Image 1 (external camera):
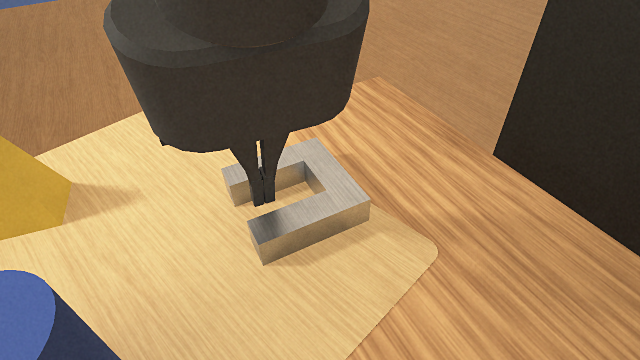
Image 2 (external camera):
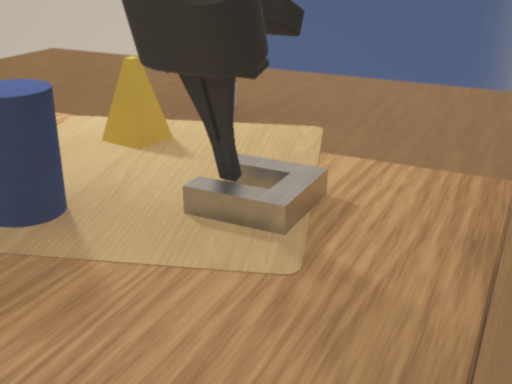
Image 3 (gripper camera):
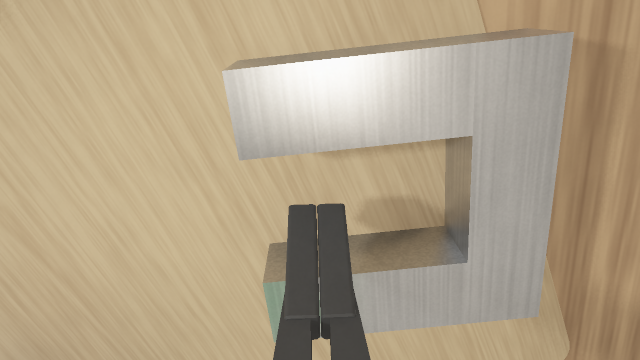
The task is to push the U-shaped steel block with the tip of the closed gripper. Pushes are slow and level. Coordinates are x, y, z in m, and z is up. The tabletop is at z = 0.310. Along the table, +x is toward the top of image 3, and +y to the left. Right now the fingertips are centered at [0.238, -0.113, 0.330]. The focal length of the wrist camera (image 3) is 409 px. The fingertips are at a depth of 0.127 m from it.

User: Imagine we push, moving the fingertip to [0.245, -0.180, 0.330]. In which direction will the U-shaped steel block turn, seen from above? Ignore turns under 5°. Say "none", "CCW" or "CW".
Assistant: none
